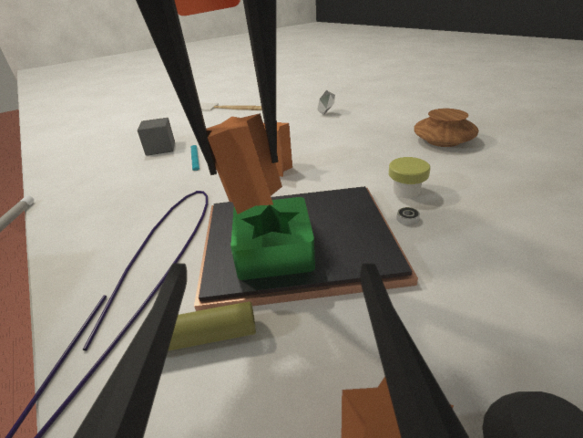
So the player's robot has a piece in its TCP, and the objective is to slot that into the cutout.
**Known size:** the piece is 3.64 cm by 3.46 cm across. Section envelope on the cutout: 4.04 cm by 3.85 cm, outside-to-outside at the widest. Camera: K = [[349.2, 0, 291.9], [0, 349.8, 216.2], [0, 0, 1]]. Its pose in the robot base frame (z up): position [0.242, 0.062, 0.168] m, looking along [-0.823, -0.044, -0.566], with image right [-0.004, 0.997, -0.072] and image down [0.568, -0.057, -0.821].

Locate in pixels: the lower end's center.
[255, 198]
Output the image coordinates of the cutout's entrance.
[270, 221]
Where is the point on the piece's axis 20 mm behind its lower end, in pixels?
[245, 169]
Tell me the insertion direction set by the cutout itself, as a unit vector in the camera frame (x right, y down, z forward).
[0.07, 0.82, 0.57]
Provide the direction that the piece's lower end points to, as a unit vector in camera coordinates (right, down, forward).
[0.25, 0.83, 0.49]
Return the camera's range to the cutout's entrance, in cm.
23.3 cm
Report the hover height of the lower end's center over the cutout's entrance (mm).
19
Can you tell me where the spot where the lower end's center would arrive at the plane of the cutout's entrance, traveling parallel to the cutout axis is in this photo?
[259, 221]
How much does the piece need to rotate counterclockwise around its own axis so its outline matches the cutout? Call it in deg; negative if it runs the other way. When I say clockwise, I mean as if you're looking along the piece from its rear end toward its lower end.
0.0
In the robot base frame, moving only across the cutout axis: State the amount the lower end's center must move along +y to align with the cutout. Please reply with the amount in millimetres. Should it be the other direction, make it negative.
8
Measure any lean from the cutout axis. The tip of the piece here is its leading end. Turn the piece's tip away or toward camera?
away
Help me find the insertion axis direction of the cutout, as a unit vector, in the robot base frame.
[0.00, 0.00, -1.00]
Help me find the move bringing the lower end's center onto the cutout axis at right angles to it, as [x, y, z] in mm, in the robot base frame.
[0.0, 7.7, 0.0]
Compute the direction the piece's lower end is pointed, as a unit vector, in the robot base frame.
[0.06, 0.18, -0.98]
